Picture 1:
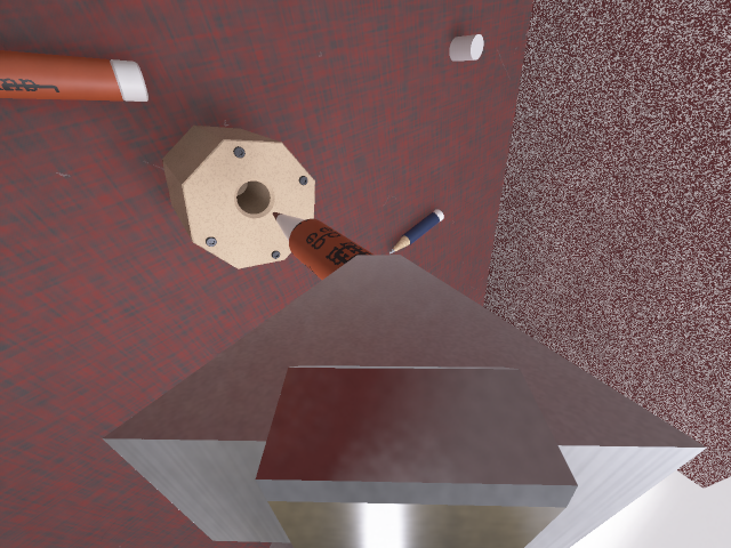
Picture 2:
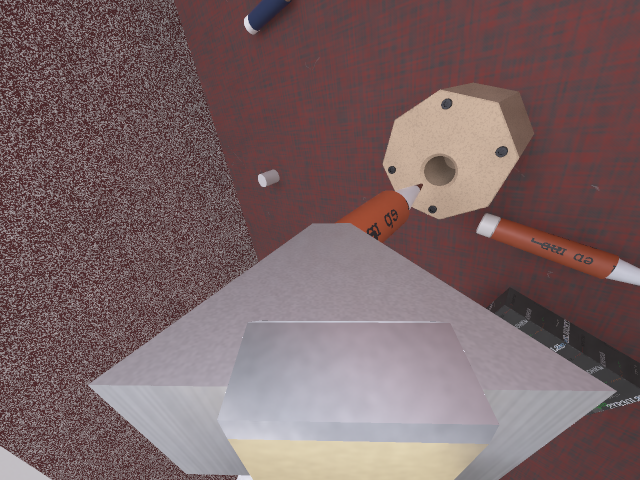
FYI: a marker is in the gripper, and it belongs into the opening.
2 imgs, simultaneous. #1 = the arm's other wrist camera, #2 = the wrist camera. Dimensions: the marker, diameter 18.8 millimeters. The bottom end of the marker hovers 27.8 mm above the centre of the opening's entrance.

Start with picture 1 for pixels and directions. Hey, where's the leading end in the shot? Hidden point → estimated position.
(274, 213)

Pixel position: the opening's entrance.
(255, 198)

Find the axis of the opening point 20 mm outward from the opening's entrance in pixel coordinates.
(268, 208)

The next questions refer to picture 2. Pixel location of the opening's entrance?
(438, 172)

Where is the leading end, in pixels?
(421, 185)

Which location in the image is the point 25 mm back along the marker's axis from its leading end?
(402, 200)

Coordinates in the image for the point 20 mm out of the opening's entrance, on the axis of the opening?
(426, 181)

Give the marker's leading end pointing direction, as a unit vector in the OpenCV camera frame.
[0.65, -0.45, 0.62]

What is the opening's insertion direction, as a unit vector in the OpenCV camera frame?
[0.64, -0.45, 0.62]

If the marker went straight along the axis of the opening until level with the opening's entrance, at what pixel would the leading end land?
(438, 171)

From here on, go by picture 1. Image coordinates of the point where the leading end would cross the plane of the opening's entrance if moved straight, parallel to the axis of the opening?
(255, 199)
